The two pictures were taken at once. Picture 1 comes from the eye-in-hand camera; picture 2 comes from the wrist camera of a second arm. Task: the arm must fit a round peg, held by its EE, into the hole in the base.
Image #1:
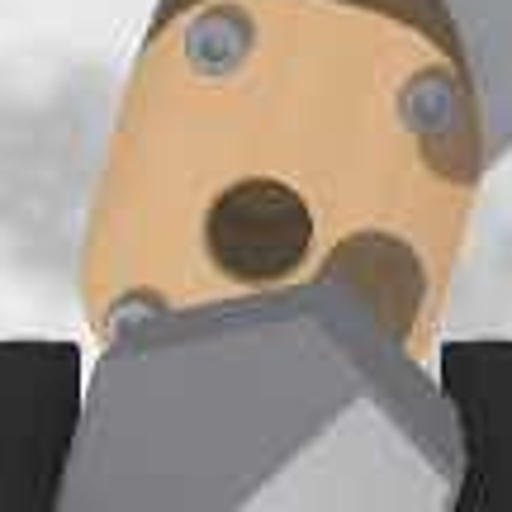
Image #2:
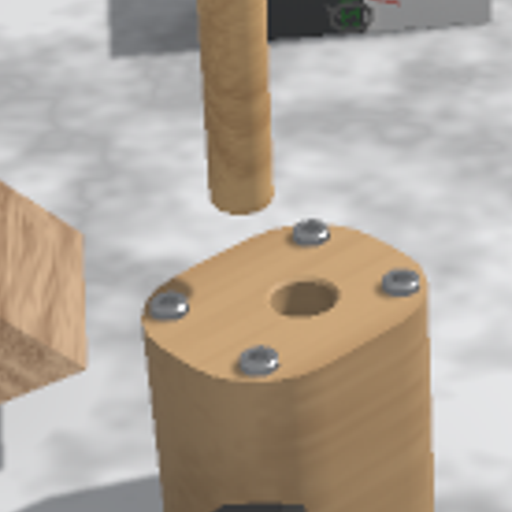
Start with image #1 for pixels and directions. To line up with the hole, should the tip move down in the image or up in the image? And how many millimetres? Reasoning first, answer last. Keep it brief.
Tip at x=372, y=283, hole at x=260, y=230
Gap along the axis ≈ 11.7 mm
Pushed straight in, it lands at x=370, y=241
Its miss has a component of 10.2 px down in the image
Scale that way ≈ 12.92 px/mm
Offset = 10.2 / 12.92 = 0.8 mm
So: up, 0.8 mm
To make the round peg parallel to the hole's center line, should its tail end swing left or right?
right
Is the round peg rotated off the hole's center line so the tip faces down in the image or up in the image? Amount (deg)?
down, 6°
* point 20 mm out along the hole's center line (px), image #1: x=252, y=303
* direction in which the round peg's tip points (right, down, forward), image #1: [0.13, -0.09, 0.99]
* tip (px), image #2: x=241, y=194
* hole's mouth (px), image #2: x=302, y=296
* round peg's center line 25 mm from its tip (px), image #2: x=232, y=22
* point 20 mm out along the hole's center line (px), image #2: x=292, y=153
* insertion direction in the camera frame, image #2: [-0.02, 0.83, 0.55]
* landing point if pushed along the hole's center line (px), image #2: x=248, y=276
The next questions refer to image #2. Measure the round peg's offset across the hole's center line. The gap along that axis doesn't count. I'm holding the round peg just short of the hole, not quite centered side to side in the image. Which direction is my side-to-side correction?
Rightward.
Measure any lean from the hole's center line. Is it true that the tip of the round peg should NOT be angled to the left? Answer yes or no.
yes
